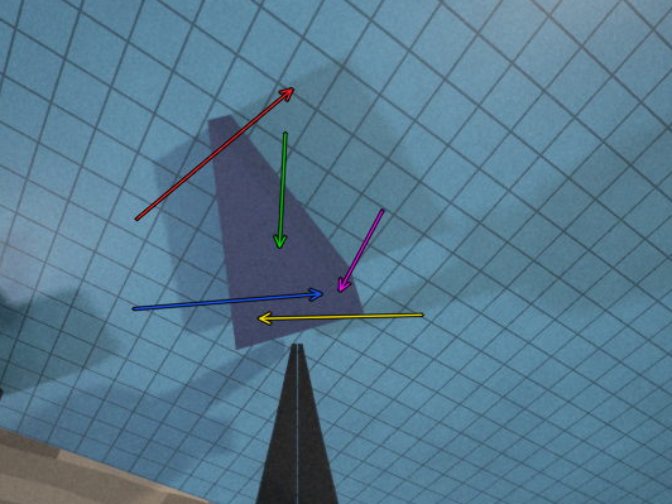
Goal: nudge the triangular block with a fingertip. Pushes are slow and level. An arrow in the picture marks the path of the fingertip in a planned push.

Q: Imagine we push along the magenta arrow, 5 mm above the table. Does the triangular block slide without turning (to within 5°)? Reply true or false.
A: false

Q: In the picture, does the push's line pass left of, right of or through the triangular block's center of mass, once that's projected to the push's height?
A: Right of it

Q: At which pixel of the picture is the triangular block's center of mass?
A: (276, 251)

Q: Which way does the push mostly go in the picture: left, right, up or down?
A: down
